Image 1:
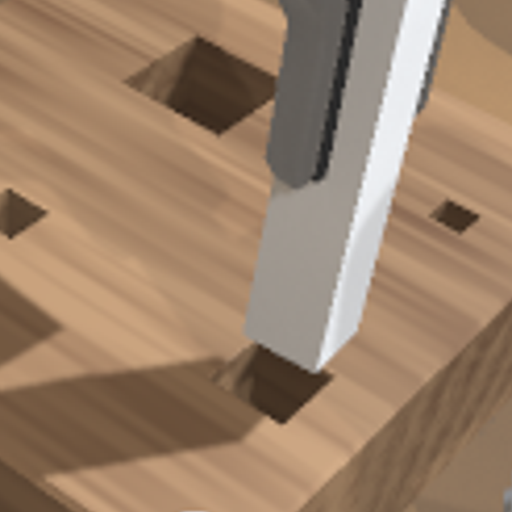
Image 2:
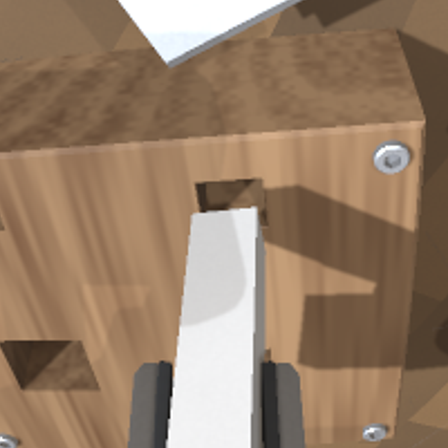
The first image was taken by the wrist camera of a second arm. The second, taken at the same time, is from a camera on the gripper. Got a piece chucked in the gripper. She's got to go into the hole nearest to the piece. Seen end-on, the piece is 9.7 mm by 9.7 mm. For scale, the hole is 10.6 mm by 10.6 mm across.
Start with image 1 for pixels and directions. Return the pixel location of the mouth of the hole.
(271, 377)
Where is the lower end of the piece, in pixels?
(300, 332)
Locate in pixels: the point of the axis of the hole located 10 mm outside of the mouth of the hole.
(284, 315)
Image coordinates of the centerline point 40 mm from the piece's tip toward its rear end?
(371, 26)
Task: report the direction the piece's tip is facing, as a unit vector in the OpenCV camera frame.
[-0.11, 0.75, 0.66]
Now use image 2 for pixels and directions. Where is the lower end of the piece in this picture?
(229, 233)
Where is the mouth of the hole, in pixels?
(232, 206)
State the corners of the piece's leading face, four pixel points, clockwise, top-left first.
(192, 213), (256, 207), (266, 252), (204, 258)
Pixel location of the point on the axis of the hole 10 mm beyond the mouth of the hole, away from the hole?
(231, 249)
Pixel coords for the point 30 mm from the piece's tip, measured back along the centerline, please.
(220, 399)
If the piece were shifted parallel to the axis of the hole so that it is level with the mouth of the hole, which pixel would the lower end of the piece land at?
(230, 195)
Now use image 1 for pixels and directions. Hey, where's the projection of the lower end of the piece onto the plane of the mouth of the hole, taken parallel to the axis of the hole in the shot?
(288, 387)
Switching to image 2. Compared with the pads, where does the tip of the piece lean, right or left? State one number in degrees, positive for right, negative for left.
3.0
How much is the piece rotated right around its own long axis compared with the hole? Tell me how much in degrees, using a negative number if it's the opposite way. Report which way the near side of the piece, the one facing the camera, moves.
-4.2
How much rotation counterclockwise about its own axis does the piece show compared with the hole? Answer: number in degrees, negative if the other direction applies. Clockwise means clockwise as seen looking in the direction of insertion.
4.2
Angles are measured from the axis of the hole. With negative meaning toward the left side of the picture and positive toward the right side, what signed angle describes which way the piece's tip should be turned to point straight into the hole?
-1.6°
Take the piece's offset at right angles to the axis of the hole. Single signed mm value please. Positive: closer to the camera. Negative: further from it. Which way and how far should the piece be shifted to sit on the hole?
-2.4
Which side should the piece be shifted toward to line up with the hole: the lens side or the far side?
the far side
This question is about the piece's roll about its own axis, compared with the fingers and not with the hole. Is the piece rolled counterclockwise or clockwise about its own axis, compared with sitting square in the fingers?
counterclockwise
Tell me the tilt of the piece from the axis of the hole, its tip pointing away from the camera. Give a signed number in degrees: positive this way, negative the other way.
-0.3
